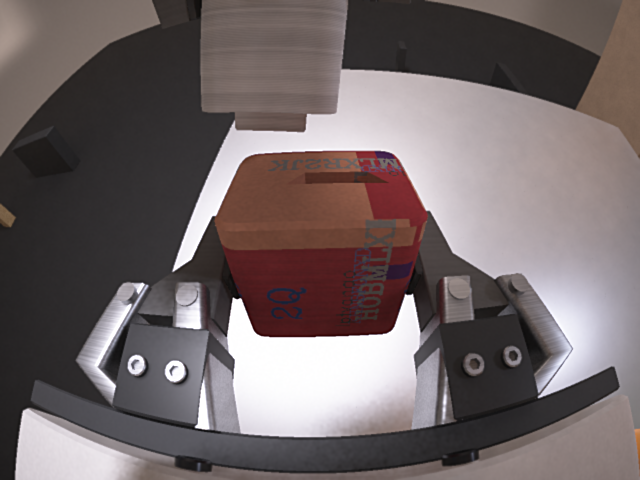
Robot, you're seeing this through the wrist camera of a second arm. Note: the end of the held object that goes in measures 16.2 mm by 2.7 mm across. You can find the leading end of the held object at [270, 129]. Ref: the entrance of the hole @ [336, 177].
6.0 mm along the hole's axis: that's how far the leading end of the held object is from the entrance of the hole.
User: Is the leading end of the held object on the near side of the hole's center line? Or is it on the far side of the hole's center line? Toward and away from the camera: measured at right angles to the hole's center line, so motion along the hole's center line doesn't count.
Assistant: far side

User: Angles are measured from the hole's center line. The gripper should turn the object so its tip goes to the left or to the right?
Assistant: So the tip goes to the right.

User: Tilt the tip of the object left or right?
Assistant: Right

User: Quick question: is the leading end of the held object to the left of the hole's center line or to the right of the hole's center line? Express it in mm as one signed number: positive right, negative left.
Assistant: -13.5

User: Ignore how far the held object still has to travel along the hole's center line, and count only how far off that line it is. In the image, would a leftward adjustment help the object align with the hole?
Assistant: No

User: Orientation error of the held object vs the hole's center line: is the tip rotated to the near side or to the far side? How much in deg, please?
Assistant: 5° to the near side

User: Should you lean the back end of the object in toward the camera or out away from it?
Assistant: toward
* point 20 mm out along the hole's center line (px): [337, 76]
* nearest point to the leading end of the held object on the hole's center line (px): [337, 149]
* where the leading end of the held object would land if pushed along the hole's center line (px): [273, 153]
